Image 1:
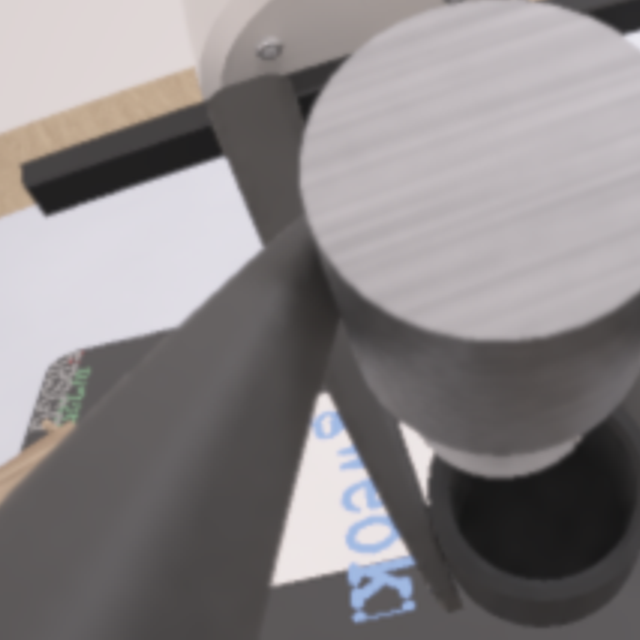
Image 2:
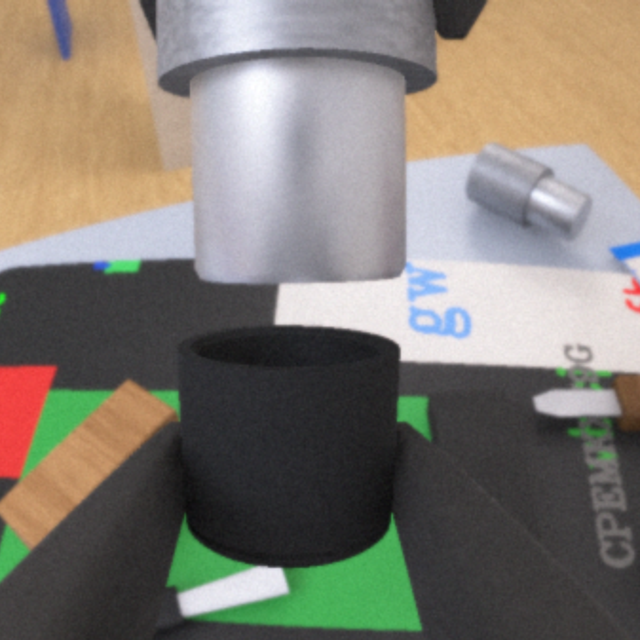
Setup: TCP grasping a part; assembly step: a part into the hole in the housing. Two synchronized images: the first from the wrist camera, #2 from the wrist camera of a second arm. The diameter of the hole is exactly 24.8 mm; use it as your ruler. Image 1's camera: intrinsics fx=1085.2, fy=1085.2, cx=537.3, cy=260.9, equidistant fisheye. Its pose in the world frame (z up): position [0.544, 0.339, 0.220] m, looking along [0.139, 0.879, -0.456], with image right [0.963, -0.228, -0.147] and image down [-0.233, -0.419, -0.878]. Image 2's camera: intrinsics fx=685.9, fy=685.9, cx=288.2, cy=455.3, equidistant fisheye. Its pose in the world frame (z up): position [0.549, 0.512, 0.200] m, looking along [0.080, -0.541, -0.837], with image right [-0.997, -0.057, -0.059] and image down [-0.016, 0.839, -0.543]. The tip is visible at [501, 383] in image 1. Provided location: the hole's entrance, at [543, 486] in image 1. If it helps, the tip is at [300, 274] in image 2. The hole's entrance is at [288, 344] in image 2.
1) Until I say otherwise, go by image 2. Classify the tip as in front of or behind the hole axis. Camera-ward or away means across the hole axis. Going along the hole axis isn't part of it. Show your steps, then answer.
Image 2: tip at [300, 274], hole at [288, 344]
Image 1: tip at [501, 383], hole at [543, 486]
Let g be the gap along the axis, d the offset away from image 2's camera, and s the offset to the right in image 2
s ≈ 1.5 mm
In image 2 it looks 8.1 mm out along the axis: 0.98 g + 0.2 d = 8.1
In image 1 it looks 12.5 mm out along the axis: 0.26 g - 0.9 d - 0.36 s = 12.5
Solving: g = 10.6 mm, d = -11.4 mm
=> In front
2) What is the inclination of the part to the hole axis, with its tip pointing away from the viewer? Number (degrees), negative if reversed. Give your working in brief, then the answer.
If it were straight, the part would be seen about 84° from end-on
It's seen about 86° from end-on
Its tail end leans 86 - 84 = 2° away from the viewer, so its tip points toward the viewer
=> -2
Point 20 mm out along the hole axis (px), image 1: [544, 439]
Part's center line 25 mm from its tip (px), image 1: [500, 302]
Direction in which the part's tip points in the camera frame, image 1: [-0.03, 0.44, 0.90]
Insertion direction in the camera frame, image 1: [0.00, 0.46, 0.89]
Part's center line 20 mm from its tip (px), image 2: [297, 105]
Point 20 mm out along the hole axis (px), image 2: [288, 196]
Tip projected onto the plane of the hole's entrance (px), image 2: [300, 362]
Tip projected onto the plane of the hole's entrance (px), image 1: [503, 411]
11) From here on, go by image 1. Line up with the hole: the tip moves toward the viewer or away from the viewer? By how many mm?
10.4 mm toward
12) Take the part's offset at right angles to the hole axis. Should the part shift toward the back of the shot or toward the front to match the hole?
Toward the front
